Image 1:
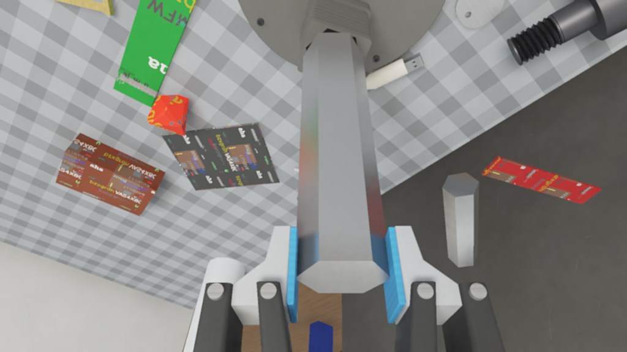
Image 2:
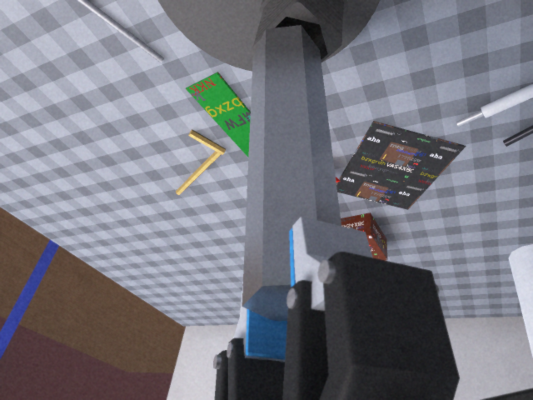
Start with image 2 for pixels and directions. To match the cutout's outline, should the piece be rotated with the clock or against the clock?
with
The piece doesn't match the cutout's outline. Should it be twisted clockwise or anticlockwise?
clockwise
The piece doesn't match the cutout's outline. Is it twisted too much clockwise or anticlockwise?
anticlockwise
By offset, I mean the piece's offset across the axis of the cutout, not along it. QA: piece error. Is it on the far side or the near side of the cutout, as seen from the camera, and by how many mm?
Near side, 1.0 mm
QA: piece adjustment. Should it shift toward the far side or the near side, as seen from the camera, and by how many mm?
Far side, 1.0 mm
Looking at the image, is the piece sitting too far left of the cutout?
Yes
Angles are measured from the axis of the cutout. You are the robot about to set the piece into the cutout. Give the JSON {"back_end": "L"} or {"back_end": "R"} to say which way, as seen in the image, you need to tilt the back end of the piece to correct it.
{"back_end": "L"}
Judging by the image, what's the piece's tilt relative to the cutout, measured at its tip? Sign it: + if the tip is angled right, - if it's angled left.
-7.7°
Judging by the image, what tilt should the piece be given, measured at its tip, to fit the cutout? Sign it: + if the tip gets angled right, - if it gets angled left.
7.7°
